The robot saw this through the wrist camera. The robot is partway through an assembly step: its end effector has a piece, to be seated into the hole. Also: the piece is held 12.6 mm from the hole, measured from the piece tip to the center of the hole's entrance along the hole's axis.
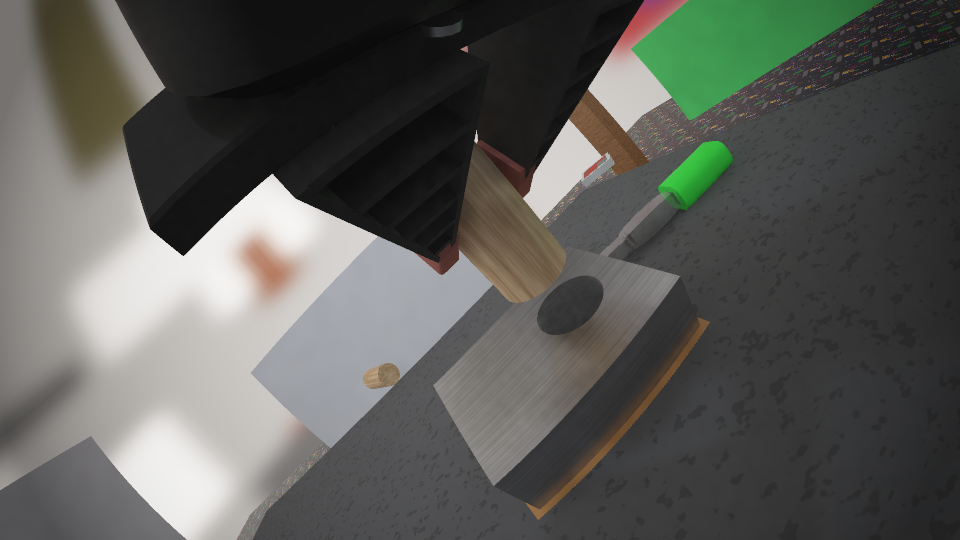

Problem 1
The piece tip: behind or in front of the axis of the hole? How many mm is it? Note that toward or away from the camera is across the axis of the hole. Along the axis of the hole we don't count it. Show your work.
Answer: Leading end at (534, 273), hole at (569, 303)
Gap along the axis ≈ 12.6 mm
Pushed straight in, it lands at (556, 300)
Its miss has a component of 10.9 px away from the viewer
Scale that way ≈ 1.89 px/mm
Offset = 10.9 / 1.89 = 5.8 mm
Final answer: 5.8 mm behind

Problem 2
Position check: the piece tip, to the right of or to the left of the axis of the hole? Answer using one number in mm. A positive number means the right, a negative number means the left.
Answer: -2.6
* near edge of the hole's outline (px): (584, 323)
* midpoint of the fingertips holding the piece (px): (468, 214)
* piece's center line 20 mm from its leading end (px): (492, 225)
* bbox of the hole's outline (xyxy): [537, 275, 603, 335]
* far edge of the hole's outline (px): (556, 287)
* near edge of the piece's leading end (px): (546, 289)
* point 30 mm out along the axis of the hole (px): (512, 230)
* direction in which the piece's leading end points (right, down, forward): [0.64, 0.66, 0.39]
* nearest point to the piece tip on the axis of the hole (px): (547, 275)
